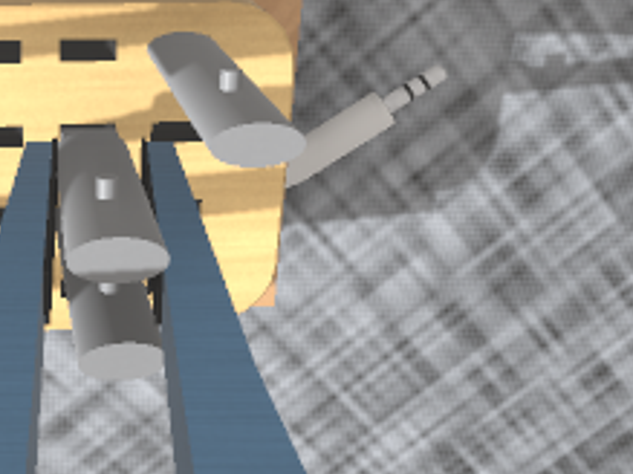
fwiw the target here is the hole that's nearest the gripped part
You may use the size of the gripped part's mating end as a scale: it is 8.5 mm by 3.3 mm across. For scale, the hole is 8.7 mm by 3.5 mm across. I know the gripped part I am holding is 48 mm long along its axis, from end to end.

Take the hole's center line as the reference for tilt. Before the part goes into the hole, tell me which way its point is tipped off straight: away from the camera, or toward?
Away
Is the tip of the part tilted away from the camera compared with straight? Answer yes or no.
yes
